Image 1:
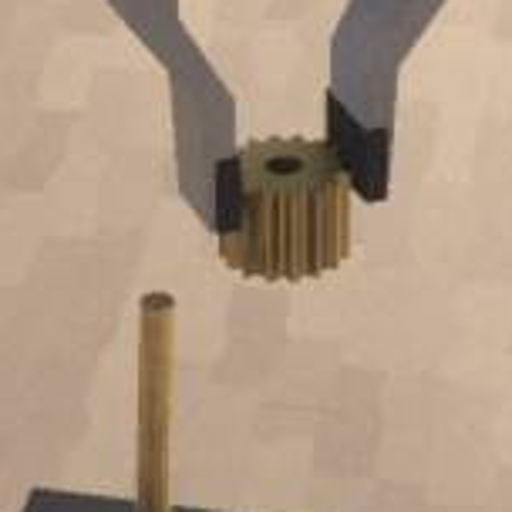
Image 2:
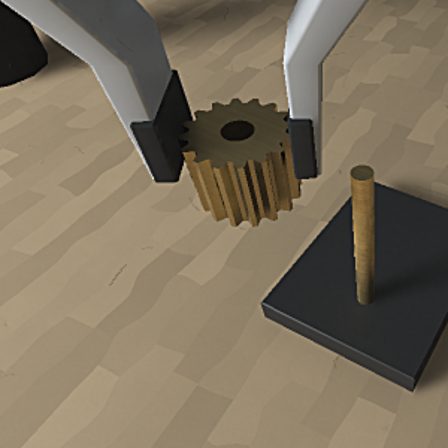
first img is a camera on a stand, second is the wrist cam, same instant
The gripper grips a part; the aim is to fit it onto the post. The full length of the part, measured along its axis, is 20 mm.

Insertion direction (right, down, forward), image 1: [-0.07, 0.91, 0.42]
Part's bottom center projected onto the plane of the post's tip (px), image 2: (253, 194)
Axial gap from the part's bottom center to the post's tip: 1.8 mm
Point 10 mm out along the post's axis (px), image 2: (361, 145)

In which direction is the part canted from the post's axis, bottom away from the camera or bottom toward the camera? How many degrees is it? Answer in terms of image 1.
Toward, 1.2 degrees

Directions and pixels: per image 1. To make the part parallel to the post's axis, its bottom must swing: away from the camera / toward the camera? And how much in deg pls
Away, 1.2 degrees

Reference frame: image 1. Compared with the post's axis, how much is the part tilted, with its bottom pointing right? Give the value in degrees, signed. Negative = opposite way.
2.5

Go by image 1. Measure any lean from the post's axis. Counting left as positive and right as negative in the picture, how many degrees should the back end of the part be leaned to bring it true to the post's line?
-2.5°
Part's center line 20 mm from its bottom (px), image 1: (283, 165)
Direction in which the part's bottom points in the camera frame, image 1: [-0.02, 0.92, 0.40]
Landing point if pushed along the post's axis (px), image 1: (284, 257)
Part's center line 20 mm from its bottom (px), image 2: (237, 130)
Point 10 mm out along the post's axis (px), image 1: (158, 258)
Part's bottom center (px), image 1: (284, 250)
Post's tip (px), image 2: (362, 172)
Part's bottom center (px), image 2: (251, 189)

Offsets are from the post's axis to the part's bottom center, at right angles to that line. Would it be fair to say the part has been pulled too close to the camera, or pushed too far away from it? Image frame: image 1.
pushed

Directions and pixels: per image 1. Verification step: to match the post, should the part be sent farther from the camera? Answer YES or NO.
NO
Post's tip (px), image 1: (157, 300)
